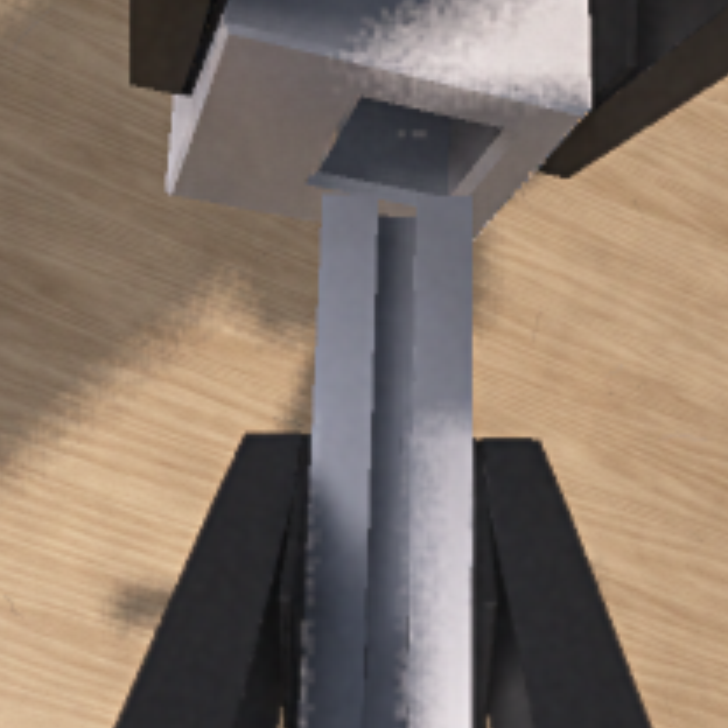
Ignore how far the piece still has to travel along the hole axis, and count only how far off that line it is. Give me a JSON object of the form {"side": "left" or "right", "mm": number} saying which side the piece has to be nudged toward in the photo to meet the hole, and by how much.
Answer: {"side": "right", "mm": 1.4}
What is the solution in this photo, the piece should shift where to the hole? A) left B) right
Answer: B
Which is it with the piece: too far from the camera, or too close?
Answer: Too close to the camera, 5.3 mm.
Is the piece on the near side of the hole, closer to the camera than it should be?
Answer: Yes
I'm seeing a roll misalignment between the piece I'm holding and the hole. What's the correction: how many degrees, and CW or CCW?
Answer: 19.4° CW
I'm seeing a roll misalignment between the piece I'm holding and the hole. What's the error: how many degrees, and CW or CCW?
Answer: 19.4° CCW
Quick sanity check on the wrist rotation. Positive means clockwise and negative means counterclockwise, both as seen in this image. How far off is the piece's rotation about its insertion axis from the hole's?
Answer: -19.4°
